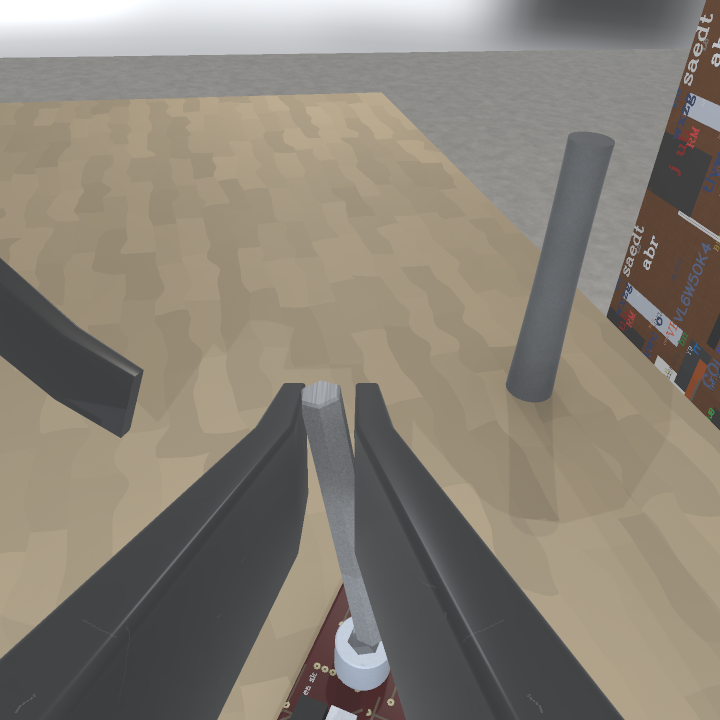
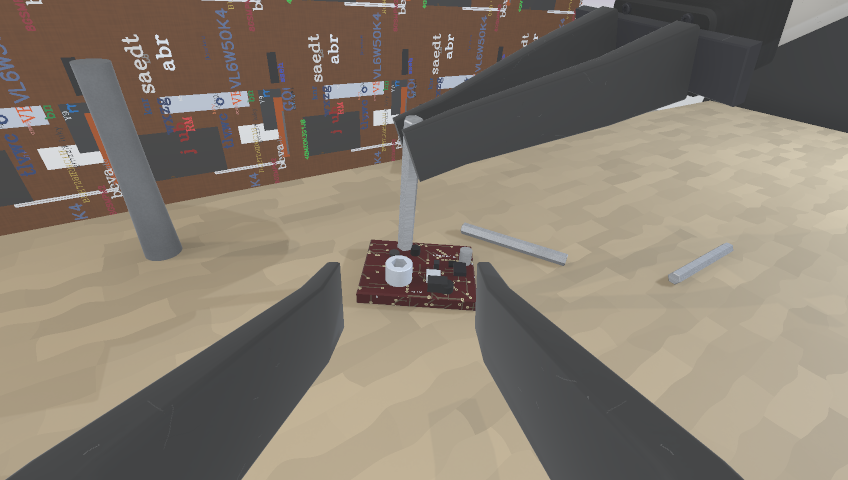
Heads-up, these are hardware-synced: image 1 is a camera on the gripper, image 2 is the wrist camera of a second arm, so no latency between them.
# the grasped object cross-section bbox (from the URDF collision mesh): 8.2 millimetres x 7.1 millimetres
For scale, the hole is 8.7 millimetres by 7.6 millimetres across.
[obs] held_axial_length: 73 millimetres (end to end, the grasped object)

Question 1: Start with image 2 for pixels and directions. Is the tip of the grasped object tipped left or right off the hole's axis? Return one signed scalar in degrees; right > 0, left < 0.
-1
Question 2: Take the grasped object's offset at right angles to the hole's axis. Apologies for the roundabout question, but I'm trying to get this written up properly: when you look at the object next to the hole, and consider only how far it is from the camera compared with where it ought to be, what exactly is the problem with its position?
It's too far from the camera
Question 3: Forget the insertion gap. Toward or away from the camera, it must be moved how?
Toward the camera
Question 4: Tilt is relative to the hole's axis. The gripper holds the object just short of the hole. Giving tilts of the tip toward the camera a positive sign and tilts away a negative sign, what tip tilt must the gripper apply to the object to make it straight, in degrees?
+11°
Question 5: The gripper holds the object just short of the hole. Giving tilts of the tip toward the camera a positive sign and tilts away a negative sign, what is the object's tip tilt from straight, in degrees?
-11°
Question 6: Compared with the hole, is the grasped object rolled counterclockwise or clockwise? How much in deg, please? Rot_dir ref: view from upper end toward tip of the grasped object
21 degrees counterclockwise
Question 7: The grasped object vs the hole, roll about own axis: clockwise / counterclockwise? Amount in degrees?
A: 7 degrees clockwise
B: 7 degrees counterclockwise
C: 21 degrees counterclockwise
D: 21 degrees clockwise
C
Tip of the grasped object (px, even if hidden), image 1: [372, 631]
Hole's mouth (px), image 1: [364, 639]
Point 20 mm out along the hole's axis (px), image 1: [368, 592]
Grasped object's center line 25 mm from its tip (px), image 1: [357, 565]
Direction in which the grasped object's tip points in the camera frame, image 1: [0.14, 0.81, 0.56]
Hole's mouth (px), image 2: [399, 262]
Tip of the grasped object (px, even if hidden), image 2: [404, 246]
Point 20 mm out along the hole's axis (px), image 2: [400, 231]
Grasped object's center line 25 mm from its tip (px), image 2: [407, 210]
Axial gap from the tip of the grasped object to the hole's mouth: 9.3 mm
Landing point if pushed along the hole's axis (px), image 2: [404, 260]
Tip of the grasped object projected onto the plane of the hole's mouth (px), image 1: [370, 652]
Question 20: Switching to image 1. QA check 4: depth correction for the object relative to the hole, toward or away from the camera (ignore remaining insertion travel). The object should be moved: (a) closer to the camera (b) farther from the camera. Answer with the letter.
b
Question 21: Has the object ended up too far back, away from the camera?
No
